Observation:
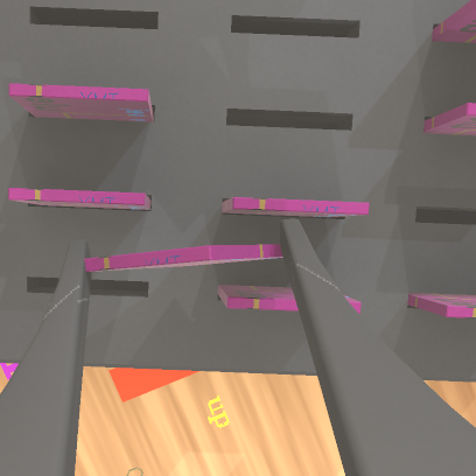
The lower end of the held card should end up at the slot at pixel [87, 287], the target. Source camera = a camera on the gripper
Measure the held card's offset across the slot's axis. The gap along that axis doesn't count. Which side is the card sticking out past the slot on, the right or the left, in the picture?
right
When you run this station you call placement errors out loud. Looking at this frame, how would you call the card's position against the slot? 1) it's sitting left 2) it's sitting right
2
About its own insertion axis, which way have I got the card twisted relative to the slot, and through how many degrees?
Counterclockwise, through 8 degrees.
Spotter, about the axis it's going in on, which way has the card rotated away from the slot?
Counterclockwise
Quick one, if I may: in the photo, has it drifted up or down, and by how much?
Up, 7 mm
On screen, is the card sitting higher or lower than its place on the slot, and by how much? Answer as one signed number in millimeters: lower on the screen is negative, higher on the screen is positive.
+7 mm
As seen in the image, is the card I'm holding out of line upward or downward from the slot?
upward
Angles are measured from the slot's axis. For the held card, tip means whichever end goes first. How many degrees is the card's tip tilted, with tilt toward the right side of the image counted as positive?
34°
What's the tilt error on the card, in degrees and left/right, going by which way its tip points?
34° right
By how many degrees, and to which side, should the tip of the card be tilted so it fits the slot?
34° to the left
